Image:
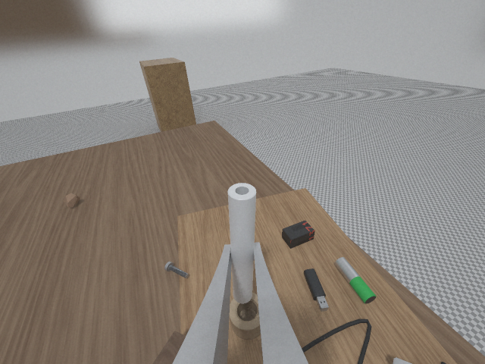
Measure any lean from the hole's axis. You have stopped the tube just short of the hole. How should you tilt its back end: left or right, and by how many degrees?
Left, 3°
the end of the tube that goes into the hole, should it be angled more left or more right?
right
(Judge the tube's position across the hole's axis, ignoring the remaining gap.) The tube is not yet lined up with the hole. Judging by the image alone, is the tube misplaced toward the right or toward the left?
Toward the left
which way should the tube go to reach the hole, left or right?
right
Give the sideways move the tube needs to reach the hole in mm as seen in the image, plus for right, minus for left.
+2.4 mm
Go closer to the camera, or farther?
Closer.
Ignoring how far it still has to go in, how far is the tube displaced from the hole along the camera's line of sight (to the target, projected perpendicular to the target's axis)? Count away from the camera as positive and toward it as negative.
+3.5 mm
